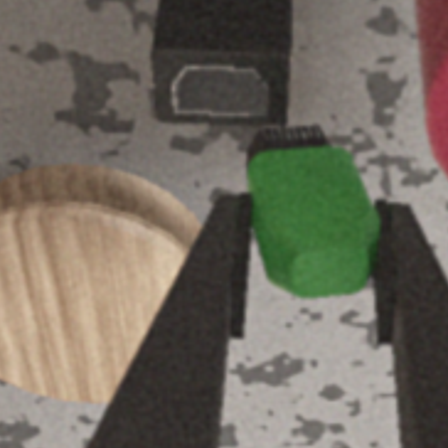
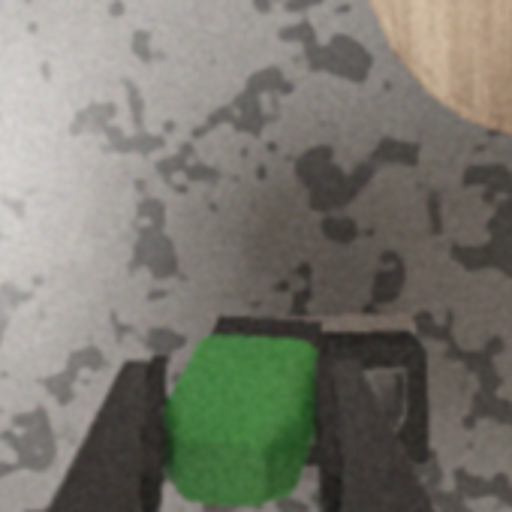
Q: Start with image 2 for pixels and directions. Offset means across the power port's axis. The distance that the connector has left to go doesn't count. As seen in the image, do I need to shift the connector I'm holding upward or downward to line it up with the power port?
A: downward
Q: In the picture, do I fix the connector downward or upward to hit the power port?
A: Fix it downward in the picture.
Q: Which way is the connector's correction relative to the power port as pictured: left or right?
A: Right
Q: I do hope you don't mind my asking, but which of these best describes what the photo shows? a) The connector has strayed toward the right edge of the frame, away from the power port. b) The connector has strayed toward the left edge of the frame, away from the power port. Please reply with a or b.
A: b
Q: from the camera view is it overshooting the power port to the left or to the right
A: to the left
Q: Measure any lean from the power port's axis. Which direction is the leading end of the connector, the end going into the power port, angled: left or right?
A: right
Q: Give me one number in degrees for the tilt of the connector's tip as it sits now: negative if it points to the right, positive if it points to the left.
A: -11°
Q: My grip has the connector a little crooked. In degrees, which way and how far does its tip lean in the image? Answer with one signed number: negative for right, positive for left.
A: -11°
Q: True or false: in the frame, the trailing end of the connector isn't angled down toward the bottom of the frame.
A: False
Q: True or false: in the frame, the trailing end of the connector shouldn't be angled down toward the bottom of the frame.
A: True
